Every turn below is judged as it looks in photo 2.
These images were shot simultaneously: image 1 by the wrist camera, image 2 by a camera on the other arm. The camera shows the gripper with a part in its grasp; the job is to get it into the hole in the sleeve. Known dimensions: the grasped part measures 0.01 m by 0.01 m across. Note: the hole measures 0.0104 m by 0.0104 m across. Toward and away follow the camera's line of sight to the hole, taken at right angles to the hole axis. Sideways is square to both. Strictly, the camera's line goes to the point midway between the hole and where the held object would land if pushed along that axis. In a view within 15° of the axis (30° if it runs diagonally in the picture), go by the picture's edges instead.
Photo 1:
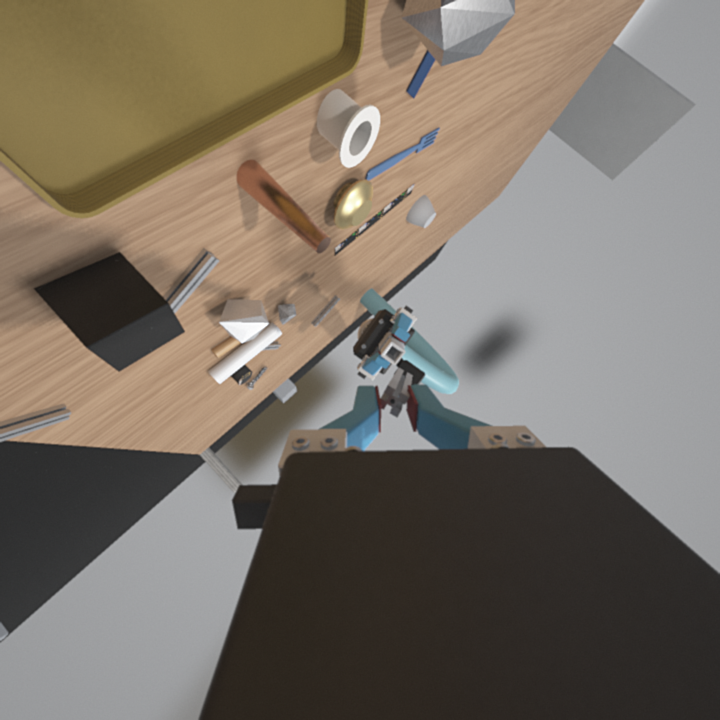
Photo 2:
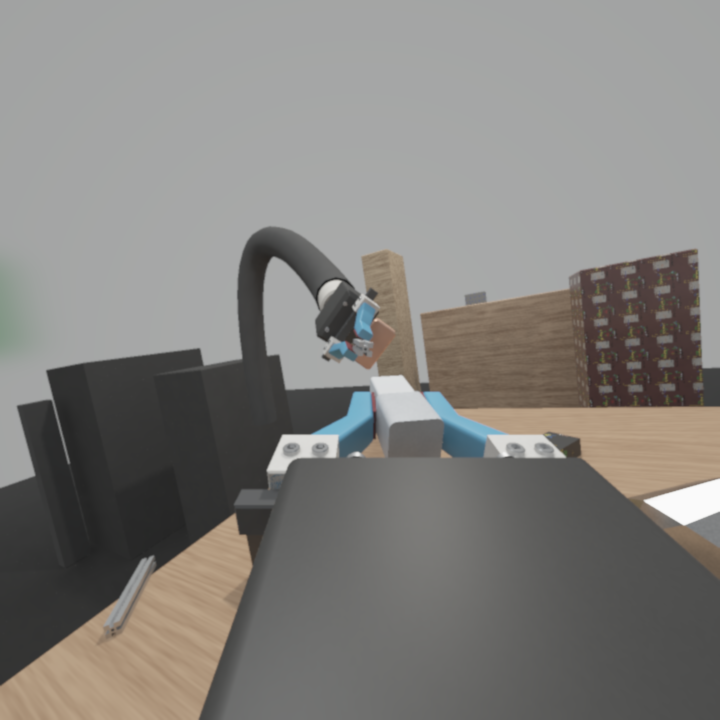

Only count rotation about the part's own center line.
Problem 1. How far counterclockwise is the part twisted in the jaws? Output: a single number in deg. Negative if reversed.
29.1
